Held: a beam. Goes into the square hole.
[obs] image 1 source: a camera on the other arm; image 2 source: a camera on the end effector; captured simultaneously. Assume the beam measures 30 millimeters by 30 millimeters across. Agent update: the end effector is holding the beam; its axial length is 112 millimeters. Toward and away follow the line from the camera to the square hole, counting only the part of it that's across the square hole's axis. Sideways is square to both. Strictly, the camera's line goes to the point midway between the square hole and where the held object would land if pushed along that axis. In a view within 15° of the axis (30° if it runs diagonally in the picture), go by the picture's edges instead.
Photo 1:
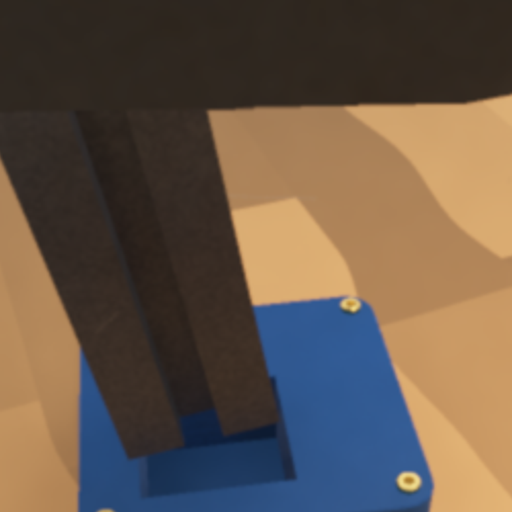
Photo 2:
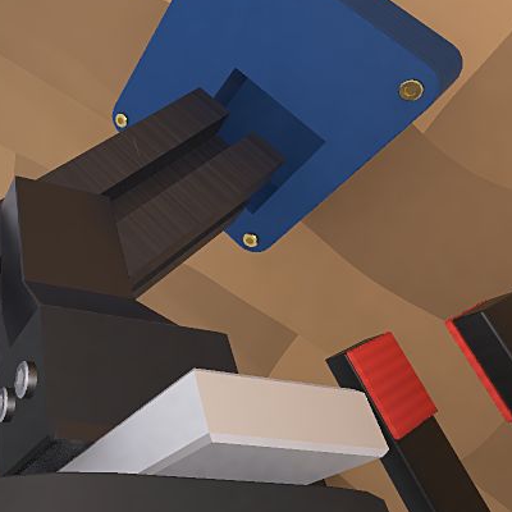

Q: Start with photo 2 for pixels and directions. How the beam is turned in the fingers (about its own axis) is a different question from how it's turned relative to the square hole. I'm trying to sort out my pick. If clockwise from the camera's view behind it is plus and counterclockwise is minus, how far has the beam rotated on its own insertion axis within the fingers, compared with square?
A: -2.3°
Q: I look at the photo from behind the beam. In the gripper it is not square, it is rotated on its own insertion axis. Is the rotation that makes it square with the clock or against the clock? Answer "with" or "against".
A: with
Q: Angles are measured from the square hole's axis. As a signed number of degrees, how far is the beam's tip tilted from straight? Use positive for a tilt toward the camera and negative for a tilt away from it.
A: +8.4°
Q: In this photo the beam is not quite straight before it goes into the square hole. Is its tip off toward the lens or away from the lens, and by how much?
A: Toward the lens, 8.4°
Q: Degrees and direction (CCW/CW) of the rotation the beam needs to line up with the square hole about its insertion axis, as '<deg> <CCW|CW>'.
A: 2.6 CW
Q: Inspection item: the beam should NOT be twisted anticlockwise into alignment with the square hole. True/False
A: True
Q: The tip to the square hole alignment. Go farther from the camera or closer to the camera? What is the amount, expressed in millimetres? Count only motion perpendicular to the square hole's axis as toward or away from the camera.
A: 2.8 mm closer
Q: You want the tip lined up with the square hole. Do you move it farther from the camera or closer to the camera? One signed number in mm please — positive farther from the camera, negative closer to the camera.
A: -2.8
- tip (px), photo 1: (194, 391)
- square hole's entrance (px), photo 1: (211, 433)
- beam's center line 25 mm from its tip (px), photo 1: (163, 291)
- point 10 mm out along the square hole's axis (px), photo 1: (208, 399)
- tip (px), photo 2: (216, 159)
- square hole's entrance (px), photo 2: (244, 144)
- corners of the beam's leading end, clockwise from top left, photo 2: (199, 86), (287, 158), (231, 224), (160, 159)
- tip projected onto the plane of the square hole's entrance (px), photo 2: (235, 146)
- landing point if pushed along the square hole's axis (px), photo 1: (199, 429)
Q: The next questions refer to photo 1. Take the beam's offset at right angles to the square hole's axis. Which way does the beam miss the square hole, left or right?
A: left
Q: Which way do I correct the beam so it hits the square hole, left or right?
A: right
